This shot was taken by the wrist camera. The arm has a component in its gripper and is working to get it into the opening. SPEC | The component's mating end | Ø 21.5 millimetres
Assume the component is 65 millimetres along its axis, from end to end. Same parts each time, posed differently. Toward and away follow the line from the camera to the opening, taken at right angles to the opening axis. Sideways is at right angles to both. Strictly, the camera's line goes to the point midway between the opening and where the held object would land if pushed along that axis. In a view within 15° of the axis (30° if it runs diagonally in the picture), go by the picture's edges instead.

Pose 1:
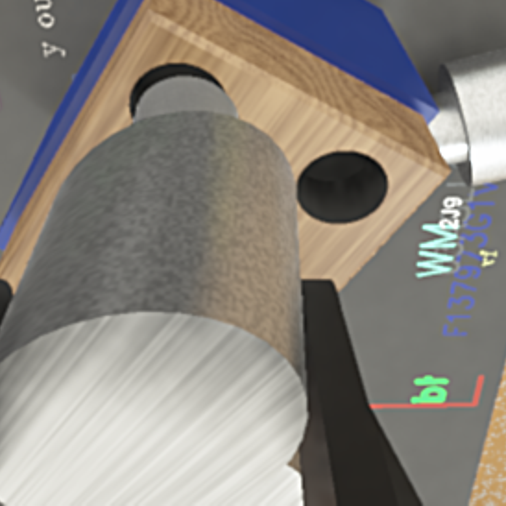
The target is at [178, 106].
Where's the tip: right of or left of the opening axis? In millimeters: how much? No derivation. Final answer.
right, 2.3 mm
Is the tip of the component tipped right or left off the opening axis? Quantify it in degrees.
right, 2.4°
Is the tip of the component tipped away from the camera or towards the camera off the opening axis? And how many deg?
towards, 4.8°

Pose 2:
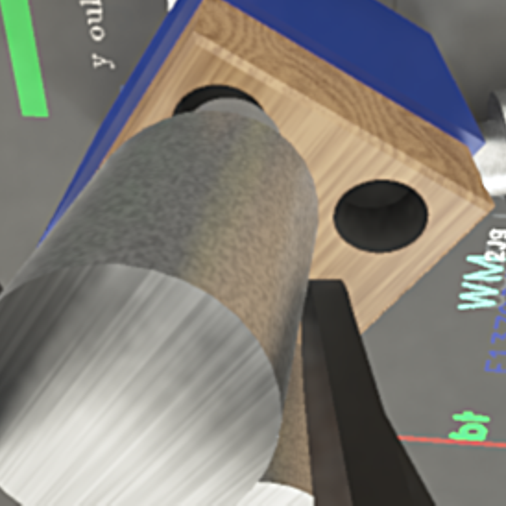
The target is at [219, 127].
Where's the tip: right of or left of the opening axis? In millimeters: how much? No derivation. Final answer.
right, 3.8 mm
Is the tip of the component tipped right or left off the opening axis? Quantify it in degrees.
right, 9.2°
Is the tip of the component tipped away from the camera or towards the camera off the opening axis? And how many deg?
away, 0.6°

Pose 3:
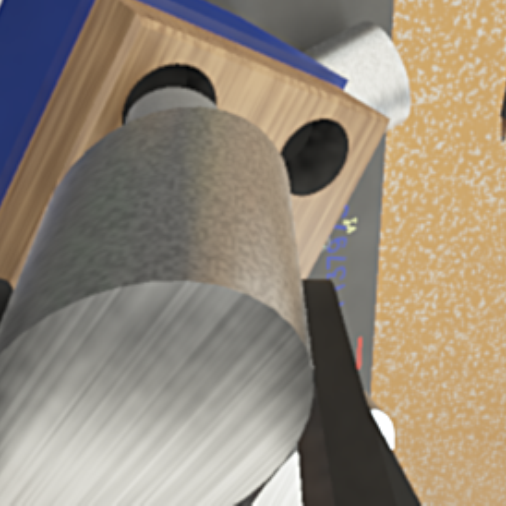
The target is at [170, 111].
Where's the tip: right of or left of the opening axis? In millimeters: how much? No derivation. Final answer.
left, 1.8 mm
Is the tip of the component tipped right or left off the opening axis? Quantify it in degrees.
right, 25.1°

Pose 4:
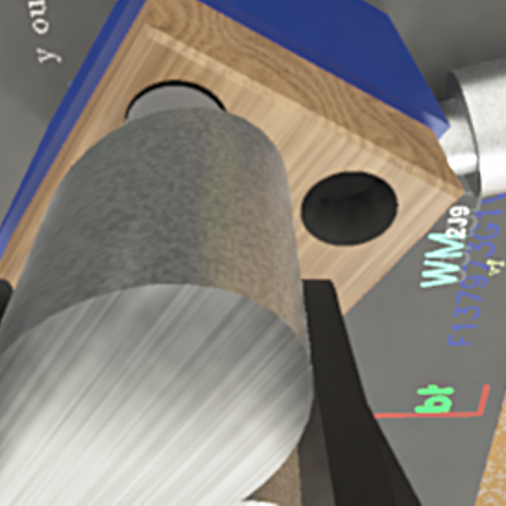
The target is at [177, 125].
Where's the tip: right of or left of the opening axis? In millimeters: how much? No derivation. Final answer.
0.0 mm
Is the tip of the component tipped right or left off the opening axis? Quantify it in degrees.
right, 0.2°
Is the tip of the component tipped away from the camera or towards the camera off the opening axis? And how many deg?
0.0°

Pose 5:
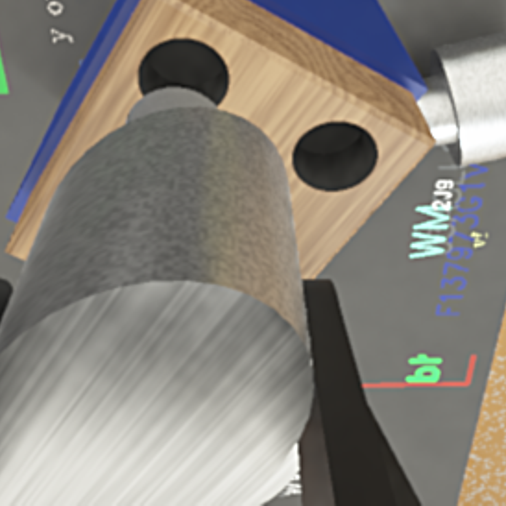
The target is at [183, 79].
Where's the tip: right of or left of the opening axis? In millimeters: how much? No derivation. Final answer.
0.0 mm
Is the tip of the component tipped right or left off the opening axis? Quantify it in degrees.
0.0°
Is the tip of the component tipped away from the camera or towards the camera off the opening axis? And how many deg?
0.0°

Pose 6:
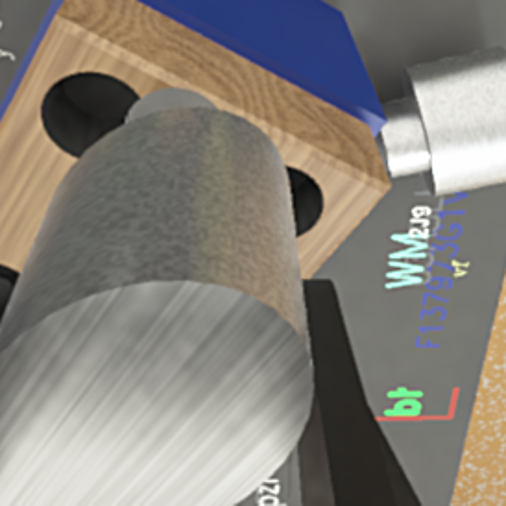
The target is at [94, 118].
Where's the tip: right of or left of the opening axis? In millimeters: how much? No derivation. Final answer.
right, 17.2 mm
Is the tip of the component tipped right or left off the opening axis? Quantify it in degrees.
0.0°
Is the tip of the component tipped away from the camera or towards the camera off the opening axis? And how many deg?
0.0°

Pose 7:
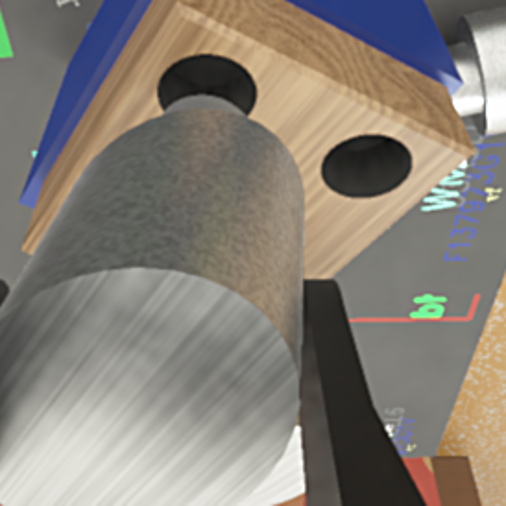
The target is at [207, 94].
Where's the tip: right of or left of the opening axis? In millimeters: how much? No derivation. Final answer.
right, 0.2 mm
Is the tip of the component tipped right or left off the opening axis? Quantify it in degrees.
right, 7.8°
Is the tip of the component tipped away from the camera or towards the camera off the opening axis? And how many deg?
away, 11.2°
